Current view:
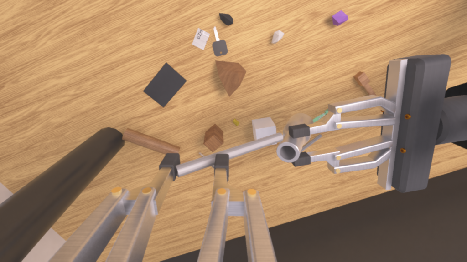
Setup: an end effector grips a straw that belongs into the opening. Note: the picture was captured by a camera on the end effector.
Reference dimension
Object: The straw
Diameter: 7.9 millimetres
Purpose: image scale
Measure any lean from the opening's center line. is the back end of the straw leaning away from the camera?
yes

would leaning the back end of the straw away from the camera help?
no

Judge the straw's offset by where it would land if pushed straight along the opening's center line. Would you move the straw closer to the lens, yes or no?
No

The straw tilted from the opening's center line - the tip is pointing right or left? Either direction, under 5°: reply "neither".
right

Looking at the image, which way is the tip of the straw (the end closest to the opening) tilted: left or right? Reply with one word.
right

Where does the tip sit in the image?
[280, 136]

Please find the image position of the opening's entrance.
[287, 152]

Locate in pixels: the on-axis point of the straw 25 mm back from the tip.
[257, 144]

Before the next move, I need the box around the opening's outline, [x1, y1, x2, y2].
[279, 145, 295, 159]

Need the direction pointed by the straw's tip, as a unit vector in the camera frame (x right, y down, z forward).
[0.85, -0.23, 0.47]

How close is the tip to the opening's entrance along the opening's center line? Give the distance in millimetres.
8.7 mm

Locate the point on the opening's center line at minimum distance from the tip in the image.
[285, 157]

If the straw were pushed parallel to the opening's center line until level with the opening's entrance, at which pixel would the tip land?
[282, 133]
